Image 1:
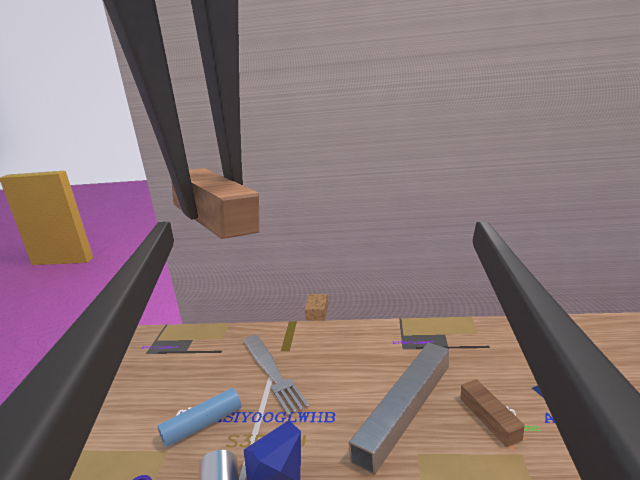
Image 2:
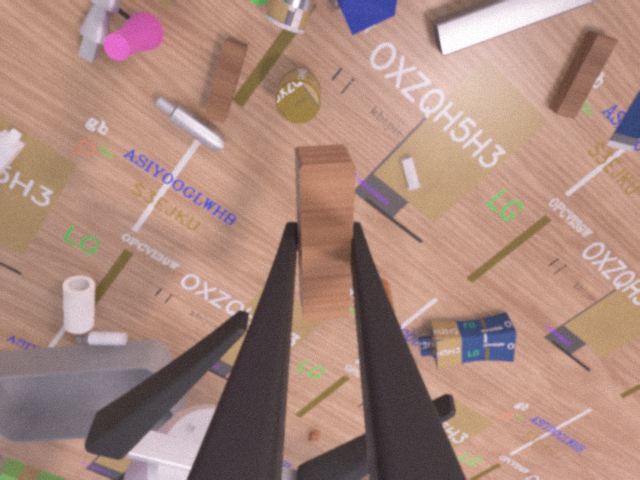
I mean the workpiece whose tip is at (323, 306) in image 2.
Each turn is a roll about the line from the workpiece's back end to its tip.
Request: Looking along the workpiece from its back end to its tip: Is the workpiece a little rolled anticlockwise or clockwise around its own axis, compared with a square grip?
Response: anticlockwise

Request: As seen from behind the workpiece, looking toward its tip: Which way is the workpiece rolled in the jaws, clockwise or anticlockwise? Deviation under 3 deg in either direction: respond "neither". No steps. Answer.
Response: anticlockwise

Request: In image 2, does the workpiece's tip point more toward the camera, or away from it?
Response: away

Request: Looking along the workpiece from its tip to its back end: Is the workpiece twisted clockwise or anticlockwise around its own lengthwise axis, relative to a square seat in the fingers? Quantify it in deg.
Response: clockwise, 7.8 deg

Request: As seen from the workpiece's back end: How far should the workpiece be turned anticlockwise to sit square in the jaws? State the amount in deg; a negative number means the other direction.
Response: -7.8
